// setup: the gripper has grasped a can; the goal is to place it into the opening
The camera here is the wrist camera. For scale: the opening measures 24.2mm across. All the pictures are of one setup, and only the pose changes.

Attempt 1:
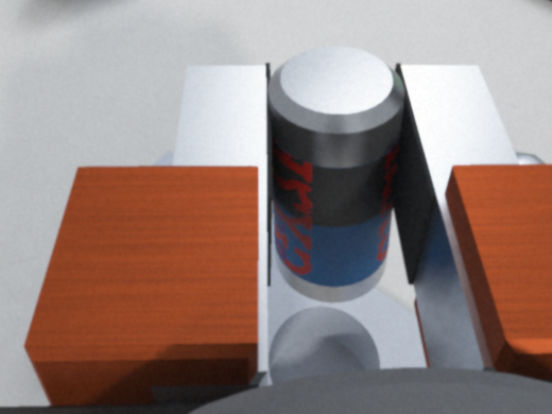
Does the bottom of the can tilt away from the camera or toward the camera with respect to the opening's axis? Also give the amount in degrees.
Toward, 7.1°

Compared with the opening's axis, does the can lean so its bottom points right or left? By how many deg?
Right, 4.0°

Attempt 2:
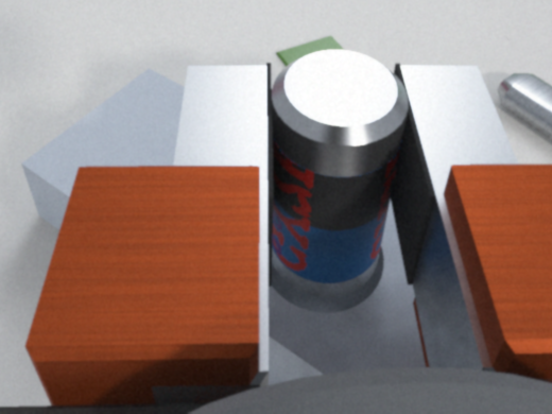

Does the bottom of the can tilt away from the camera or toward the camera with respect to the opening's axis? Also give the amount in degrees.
Toward, 0.1°

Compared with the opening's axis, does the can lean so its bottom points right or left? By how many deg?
0.0°

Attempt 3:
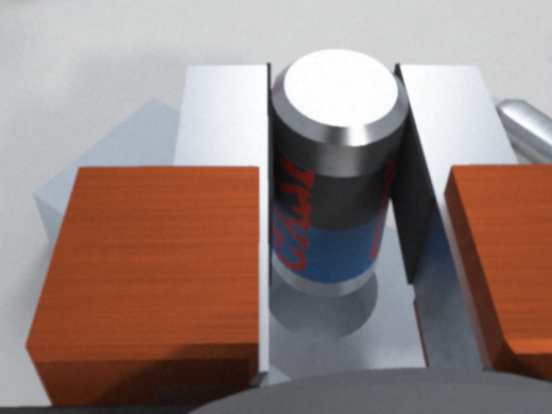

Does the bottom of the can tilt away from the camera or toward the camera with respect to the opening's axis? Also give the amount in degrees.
0.0°

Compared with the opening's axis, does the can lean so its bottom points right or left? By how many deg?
0.0°
